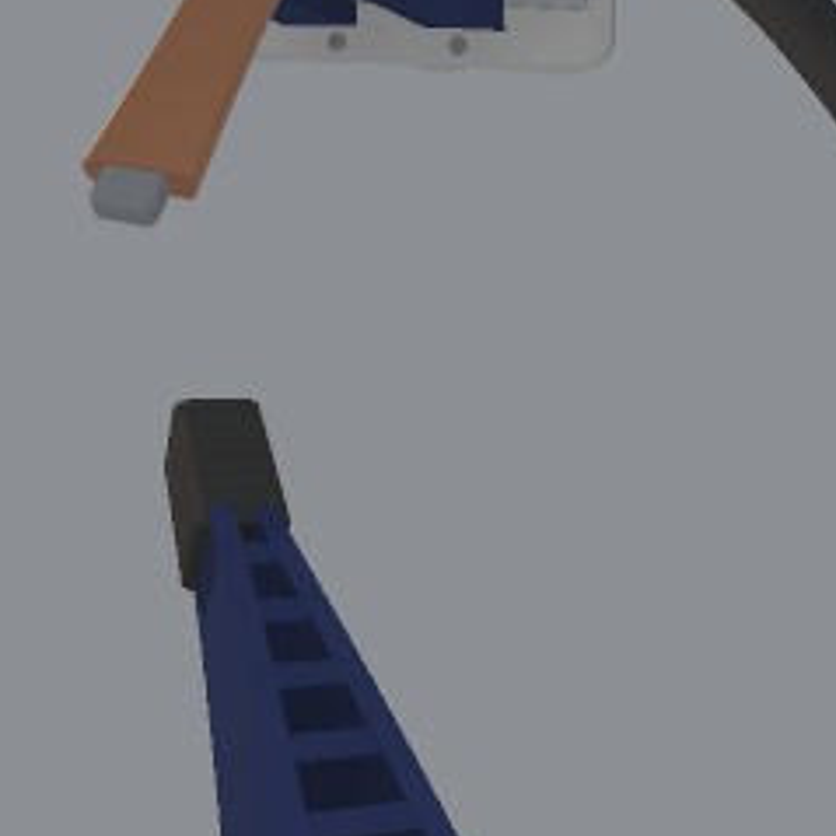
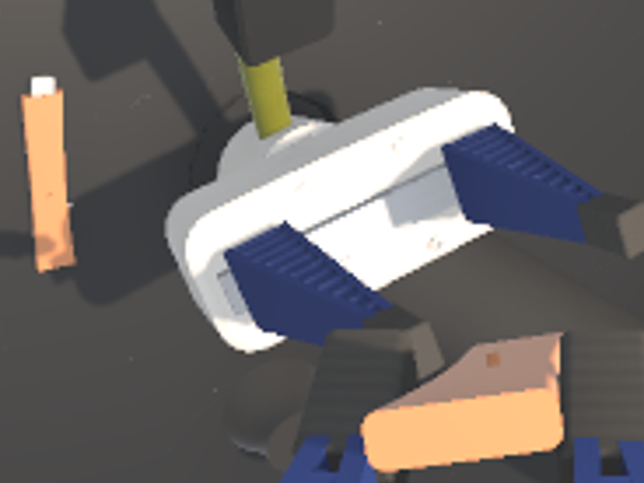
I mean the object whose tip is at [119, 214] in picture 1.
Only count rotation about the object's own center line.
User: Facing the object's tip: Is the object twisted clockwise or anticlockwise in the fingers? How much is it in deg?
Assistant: clockwise, 8.6 degrees
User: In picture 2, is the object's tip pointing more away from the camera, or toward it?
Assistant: away
